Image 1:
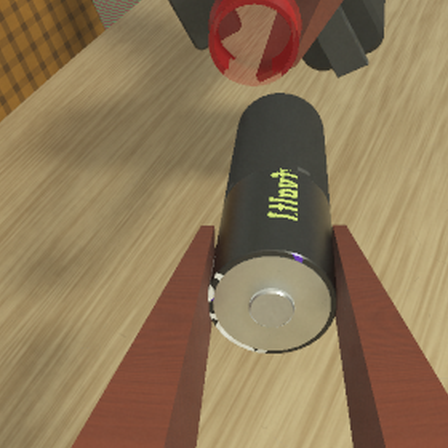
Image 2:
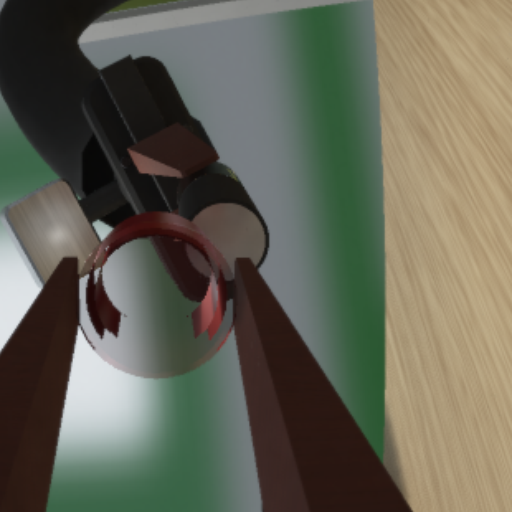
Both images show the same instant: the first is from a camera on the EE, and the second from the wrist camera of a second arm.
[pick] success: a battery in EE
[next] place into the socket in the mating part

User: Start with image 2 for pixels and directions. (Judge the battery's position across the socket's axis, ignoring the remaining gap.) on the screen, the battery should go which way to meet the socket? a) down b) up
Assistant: a

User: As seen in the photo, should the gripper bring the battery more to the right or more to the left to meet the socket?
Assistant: It should bring it more to the left.

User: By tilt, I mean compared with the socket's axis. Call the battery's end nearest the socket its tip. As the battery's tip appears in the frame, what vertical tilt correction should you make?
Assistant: Tip tilted up

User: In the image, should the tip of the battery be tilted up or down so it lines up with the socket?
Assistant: up
